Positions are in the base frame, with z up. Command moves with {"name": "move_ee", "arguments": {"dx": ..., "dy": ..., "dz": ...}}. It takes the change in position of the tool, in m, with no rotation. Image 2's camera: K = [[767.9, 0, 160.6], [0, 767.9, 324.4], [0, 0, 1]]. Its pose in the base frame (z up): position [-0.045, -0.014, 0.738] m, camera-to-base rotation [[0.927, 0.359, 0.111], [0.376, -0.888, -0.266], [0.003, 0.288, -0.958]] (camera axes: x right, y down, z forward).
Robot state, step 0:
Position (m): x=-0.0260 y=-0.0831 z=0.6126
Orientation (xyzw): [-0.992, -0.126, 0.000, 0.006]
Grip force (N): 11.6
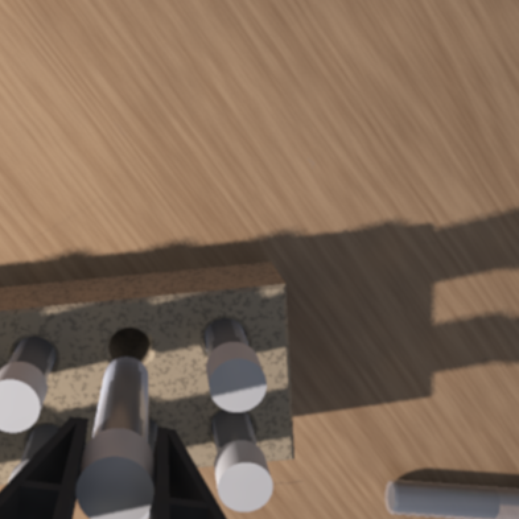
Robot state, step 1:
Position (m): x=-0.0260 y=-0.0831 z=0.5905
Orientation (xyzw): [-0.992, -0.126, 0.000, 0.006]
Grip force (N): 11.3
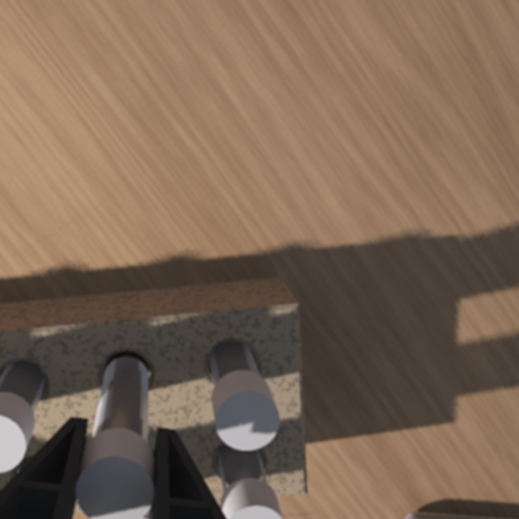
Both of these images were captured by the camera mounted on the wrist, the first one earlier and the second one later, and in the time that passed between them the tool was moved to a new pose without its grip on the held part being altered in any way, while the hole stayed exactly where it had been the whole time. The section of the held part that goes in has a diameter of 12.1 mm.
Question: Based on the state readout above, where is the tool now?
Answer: x=-0.0260 y=-0.0831 z=0.5905

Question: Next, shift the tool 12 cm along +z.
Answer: {"name": "move_ee", "arguments": {"dx": 0.0000, "dy": 0.0000, "dz": 0.1200}}
